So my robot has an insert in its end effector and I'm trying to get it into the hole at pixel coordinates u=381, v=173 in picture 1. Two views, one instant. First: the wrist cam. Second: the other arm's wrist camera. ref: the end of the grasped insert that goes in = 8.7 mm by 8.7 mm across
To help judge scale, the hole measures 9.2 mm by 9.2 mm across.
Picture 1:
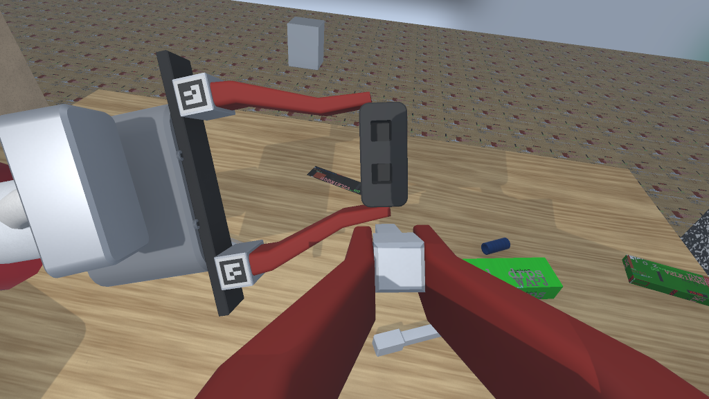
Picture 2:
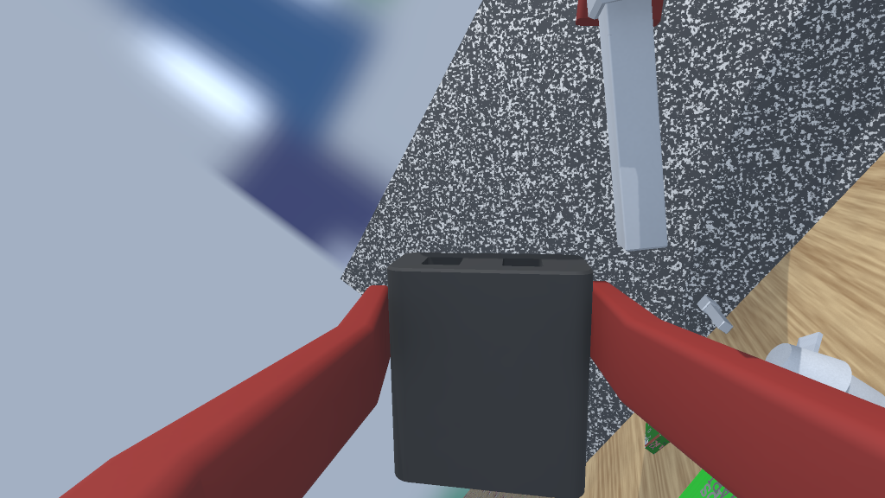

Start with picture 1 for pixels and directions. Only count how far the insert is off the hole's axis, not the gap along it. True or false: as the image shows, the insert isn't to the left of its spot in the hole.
True

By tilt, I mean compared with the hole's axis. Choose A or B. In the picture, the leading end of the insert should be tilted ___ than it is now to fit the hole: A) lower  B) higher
B

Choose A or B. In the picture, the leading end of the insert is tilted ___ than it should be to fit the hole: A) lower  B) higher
A

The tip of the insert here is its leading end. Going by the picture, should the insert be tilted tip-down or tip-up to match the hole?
tip-up

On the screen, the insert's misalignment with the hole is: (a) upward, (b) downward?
(b) downward

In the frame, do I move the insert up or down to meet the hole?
up
